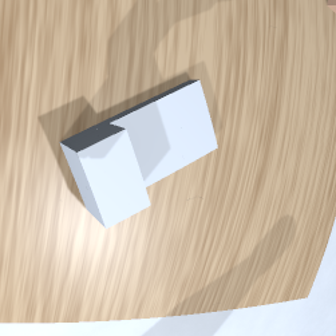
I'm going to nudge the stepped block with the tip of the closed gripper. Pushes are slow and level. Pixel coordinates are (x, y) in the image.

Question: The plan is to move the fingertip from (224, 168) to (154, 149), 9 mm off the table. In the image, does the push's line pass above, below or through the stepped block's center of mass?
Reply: Above it

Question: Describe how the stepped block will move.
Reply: It slides, and turns counterclockwise by about 35° (seen from above).
